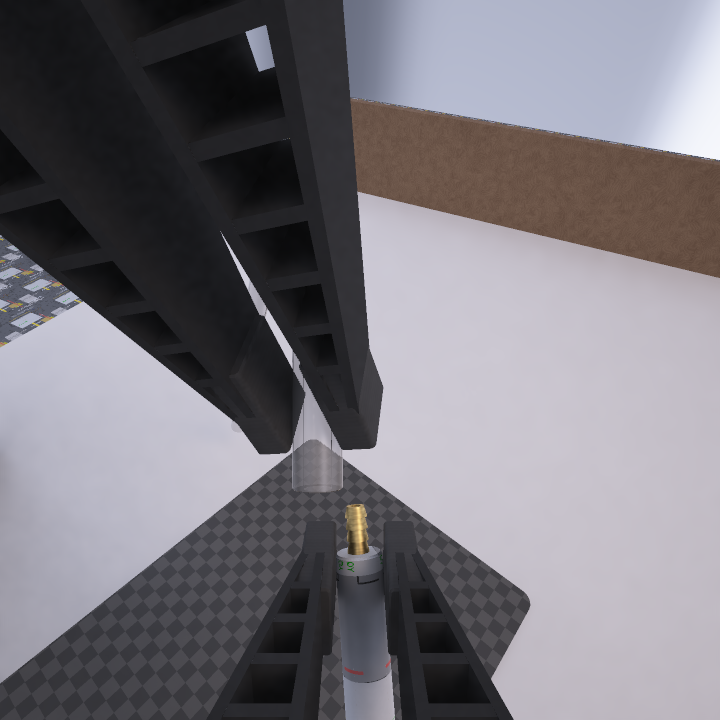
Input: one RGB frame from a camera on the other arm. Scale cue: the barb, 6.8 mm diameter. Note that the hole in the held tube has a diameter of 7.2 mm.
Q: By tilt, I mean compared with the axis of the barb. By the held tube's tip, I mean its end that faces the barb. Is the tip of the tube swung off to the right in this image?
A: No.
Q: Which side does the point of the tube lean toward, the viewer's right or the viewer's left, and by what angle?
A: The viewer's left, 3°
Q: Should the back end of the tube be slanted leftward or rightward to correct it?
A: It should be slanted leftward.
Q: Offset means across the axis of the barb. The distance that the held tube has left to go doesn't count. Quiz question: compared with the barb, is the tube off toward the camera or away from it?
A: Toward it
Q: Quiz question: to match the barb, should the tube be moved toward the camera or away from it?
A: Away from it
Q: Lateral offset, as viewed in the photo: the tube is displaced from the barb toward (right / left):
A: Left
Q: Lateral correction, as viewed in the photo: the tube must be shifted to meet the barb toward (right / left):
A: Right
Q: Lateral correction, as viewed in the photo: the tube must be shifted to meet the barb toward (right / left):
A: Right
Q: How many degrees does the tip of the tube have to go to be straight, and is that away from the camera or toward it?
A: 3°, toward the camera
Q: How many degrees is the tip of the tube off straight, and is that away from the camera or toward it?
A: 3°, away from the camera
